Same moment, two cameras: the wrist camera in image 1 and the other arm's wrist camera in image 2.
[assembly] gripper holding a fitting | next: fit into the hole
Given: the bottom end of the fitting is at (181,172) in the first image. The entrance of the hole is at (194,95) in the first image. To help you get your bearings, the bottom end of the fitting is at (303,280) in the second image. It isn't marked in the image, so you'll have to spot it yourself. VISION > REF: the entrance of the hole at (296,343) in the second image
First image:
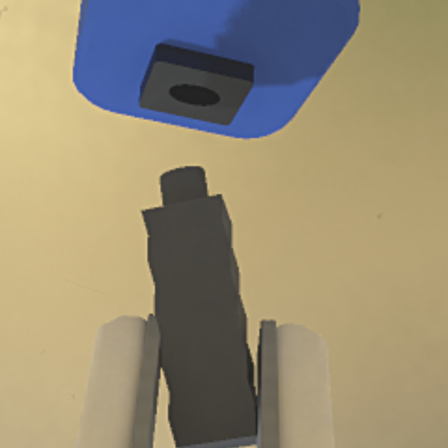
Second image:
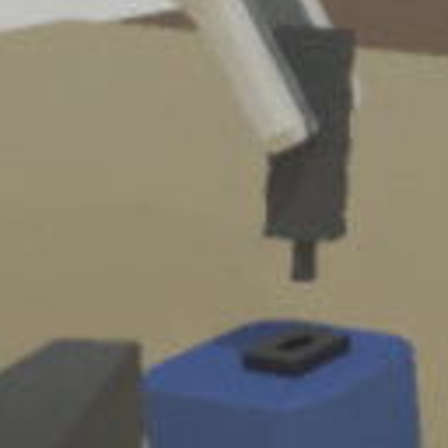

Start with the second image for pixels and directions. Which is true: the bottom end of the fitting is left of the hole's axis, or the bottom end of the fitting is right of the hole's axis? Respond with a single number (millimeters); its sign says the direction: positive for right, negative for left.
1.7
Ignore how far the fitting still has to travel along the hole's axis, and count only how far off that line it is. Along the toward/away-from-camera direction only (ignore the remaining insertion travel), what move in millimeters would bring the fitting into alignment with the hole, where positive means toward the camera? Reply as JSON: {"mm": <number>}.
{"mm": -1.9}
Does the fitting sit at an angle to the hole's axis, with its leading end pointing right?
No
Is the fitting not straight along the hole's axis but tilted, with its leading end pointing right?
No
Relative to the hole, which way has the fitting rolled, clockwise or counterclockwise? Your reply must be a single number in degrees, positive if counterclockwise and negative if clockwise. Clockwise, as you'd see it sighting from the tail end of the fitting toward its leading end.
27
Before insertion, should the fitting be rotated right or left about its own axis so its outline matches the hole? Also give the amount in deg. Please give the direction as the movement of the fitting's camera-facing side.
27 degrees left
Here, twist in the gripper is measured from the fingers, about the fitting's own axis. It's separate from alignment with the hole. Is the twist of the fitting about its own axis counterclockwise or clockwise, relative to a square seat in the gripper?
Counterclockwise
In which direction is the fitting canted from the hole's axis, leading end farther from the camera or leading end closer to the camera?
Closer
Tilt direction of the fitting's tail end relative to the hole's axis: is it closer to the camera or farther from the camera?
Farther
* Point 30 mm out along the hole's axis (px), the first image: (178,342)
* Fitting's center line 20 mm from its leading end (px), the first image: (206,340)
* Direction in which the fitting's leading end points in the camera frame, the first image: [-0.13, -0.96, 0.24]
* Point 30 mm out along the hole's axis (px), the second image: (272,111)
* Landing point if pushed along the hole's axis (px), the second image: (310,346)
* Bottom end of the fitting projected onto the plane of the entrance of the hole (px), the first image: (186,107)
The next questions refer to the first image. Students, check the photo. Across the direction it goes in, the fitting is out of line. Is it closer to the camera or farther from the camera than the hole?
Farther
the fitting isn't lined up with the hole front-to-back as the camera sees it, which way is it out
back, away from the camera
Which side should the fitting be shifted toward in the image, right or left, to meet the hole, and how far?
Right, 0.9 mm
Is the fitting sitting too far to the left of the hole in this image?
Yes
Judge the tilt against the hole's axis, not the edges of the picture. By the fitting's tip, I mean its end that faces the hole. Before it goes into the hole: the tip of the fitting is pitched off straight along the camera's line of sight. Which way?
Toward the lens
